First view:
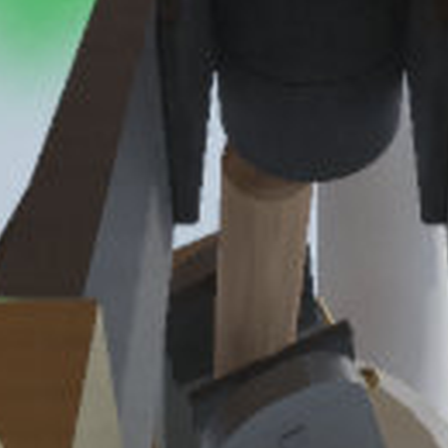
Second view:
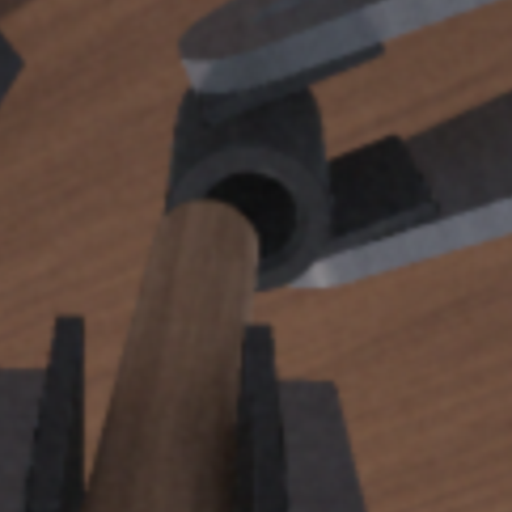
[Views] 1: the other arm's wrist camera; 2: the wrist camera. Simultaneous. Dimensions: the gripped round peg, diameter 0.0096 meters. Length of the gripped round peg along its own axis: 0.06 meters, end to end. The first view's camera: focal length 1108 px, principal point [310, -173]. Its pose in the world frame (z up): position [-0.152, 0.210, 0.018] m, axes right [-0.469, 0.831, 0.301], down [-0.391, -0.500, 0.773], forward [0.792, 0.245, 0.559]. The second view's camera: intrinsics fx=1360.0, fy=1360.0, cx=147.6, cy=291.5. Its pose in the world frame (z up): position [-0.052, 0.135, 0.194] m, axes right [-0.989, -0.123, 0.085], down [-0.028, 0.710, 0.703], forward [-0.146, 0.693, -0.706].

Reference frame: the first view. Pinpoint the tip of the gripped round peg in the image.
[269, 154]

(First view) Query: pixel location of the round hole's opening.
[310, 106]

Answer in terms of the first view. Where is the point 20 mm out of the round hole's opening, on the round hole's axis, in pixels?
[310, 229]

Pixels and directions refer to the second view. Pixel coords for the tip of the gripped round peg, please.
[205, 245]

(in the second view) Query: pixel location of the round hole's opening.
[247, 221]

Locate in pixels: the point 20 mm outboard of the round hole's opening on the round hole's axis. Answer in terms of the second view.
[247, 325]

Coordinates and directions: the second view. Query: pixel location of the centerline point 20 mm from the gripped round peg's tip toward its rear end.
[186, 350]

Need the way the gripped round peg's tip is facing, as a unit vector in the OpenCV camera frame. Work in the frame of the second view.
[0.11, -0.44, 0.89]

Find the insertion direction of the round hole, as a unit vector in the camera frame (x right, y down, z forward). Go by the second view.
[0.07, -0.49, 0.87]

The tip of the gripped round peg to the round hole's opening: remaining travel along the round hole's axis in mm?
11 mm

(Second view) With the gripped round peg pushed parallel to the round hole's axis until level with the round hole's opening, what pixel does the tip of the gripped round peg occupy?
[208, 195]

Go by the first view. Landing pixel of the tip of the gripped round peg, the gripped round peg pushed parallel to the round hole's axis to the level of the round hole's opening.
[267, 84]

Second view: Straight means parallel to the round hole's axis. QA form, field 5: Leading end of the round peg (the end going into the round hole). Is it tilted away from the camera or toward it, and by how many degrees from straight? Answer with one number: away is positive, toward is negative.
3°

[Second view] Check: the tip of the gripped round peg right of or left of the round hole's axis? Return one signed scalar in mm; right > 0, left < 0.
-4

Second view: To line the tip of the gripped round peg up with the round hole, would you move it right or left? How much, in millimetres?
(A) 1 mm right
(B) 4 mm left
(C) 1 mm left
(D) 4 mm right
D

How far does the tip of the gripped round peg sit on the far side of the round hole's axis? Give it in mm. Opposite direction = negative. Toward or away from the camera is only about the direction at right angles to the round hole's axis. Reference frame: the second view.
-3

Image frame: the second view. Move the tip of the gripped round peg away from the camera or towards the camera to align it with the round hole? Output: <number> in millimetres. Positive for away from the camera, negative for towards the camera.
3

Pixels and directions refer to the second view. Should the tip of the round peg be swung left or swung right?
It should be swung left.

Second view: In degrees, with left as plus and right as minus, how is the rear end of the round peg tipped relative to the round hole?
+3°
